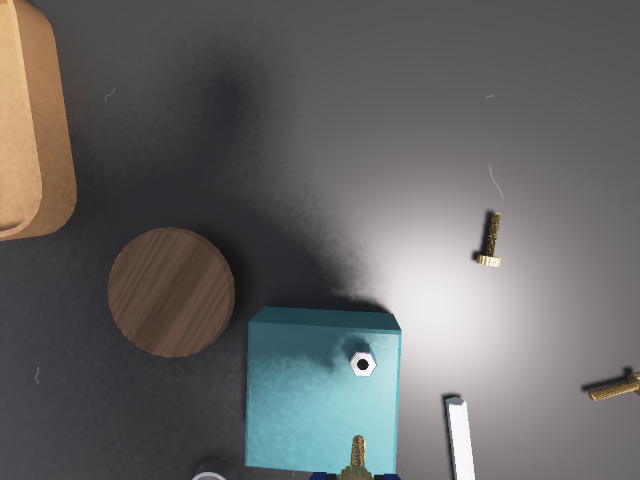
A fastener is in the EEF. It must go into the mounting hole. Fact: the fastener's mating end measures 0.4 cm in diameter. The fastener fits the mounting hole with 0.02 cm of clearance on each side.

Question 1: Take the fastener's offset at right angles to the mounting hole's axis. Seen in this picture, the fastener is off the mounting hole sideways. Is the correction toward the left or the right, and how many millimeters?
Toward the right, 3.2 mm
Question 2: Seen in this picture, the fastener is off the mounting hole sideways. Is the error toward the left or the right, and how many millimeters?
Toward the left, 3.2 mm
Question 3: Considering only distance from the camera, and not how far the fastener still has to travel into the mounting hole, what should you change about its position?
Move it closer to the camera
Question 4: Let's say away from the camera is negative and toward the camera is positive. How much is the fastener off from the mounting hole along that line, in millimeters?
-14.5 mm
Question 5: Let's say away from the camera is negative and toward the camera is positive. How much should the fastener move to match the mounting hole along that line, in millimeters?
+14.5 mm
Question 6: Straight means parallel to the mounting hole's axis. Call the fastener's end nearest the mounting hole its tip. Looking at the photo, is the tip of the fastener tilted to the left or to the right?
To the right.
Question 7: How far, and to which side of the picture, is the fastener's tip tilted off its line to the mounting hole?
4° to the right
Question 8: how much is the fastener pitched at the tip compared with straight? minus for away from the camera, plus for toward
-4°
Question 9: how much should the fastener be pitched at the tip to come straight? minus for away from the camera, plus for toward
+4°
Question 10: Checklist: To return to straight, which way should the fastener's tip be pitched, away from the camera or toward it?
The tip should be pitched 4° toward the camera.
